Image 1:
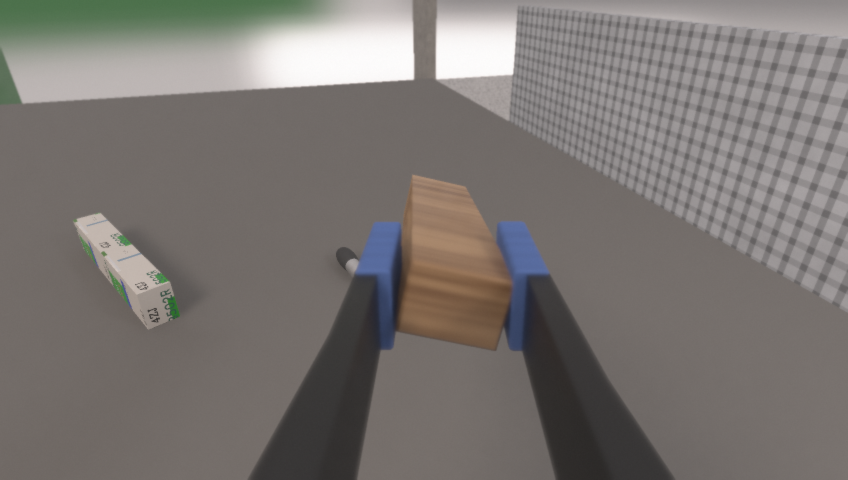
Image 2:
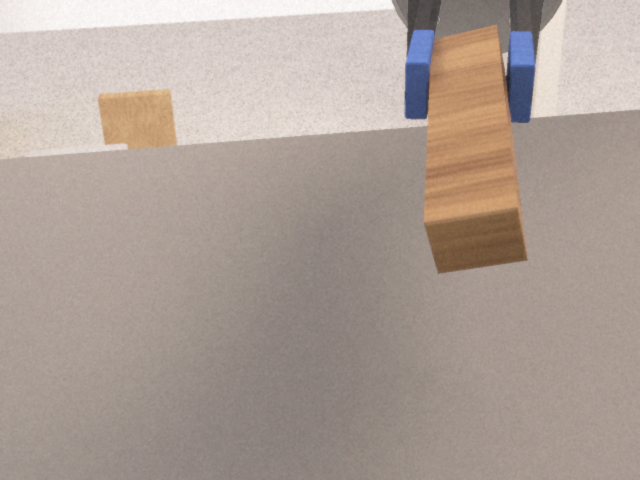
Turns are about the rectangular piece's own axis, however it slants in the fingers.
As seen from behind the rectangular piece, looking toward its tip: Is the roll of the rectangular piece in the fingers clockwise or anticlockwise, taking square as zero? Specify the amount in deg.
13.5 degrees clockwise

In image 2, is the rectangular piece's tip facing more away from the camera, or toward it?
Toward

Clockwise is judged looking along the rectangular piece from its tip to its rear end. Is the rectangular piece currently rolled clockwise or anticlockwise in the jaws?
Anticlockwise

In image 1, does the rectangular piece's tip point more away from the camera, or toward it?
Away
